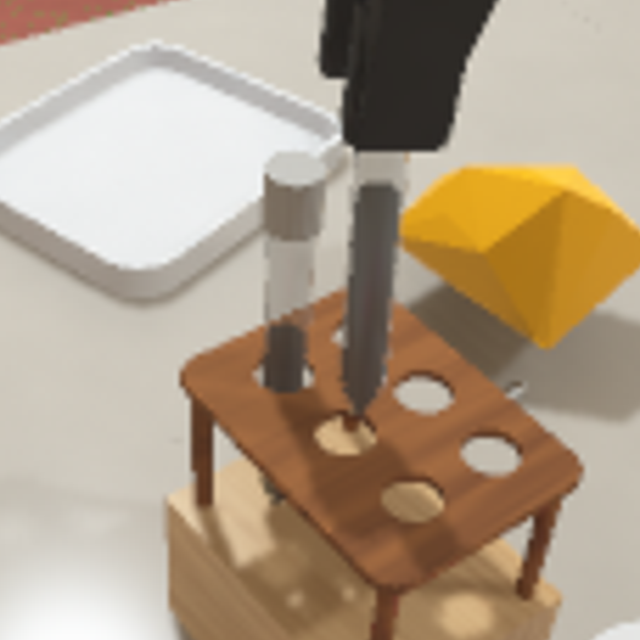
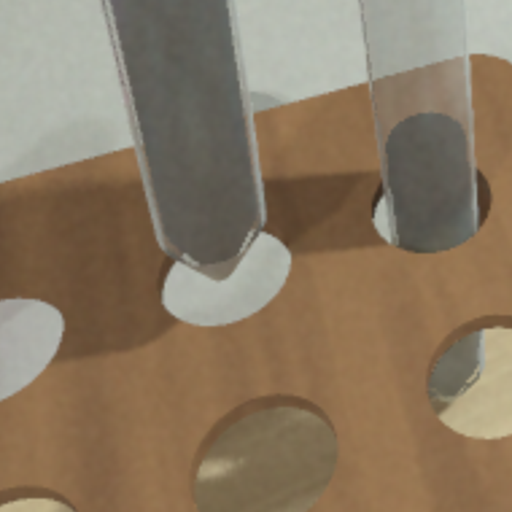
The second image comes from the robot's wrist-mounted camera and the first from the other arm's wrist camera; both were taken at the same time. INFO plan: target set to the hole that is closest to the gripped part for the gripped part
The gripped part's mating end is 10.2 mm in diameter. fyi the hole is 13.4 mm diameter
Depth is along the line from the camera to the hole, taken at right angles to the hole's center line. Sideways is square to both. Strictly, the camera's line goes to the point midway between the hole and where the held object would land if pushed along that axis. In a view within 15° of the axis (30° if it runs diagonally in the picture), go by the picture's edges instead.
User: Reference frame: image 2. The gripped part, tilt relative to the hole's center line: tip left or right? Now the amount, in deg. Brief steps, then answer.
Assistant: Tip at (220, 270)
30 mm back along its center line: (185, 83)
If it were straight, that would be at (163, 80)
The difference has a component of 20.6 px right
At about 12.6 px/mm, that's 20.6 / 12.6 = 1.6 mm
Its top leans asin(1.6 / 30) = 3° that way, so its tip points left
Answer: left, 3°
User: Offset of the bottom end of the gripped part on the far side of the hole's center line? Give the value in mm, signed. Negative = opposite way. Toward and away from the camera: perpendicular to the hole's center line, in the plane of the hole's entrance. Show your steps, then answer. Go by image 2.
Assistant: Image 2: tip at (220, 270), hole at (225, 268)
Image 1: tip at (359, 413), hole at (346, 432)
Let g be the gap along the axis, d the offset away from image 2's camera, and s the offset to the right in image 2
s ≈ -0.4 mm
In image 2 it looks 0.0 mm out along the axis: 0.57 g + 0.82 d = 0.0
In image 1 it looks 4.3 mm out along the axis: 0.69 g - 0.52 d + 0.49 s = 4.3
Solving: g = 4.3 mm, d = -3.0 mm
Answer: -3.0
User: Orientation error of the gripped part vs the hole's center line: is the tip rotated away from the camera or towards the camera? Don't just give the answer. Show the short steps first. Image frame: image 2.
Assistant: If it were straight, the gripped part would be seen about 35° from end-on
It's seen about 33° from end-on
Its top leans 35 - 33 = 2° towards the camera, so its tip points away from the camera
Answer: away
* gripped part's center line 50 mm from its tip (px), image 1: (376, 218)
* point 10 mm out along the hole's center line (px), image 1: (349, 399)
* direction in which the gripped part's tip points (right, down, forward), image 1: [-0.02, 0.79, 0.62]
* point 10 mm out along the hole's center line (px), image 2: (209, 214)
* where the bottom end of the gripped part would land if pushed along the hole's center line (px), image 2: (227, 292)
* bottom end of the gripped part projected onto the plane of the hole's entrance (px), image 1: (357, 427)
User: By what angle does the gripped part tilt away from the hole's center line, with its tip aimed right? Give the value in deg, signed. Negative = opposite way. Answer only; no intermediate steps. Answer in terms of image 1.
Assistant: 1
